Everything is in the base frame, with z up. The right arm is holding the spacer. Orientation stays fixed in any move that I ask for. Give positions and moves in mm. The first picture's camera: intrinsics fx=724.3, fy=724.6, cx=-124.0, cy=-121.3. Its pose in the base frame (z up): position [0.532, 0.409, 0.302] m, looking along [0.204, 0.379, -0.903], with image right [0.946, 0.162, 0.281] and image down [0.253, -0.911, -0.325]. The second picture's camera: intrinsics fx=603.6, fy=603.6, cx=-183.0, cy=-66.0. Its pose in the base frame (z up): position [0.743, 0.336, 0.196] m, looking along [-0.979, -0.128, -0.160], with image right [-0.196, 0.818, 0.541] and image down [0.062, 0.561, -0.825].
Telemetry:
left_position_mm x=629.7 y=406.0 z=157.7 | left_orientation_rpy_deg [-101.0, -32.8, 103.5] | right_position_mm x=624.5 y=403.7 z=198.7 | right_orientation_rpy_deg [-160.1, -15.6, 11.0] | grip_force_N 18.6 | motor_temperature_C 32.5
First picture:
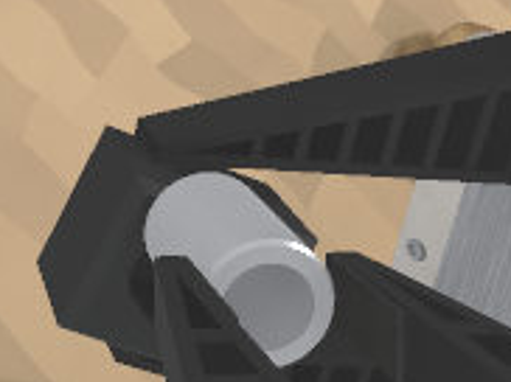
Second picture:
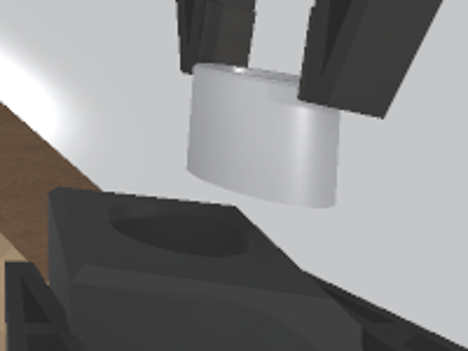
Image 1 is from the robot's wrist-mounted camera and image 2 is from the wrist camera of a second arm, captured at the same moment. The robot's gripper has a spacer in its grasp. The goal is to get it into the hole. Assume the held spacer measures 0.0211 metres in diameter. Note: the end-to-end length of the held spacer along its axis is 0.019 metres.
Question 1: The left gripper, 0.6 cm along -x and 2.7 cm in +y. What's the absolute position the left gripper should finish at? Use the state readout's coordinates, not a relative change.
x=623.7 y=433.0 z=157.7

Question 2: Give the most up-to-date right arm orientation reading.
[-160.1, -15.6, 11.0]
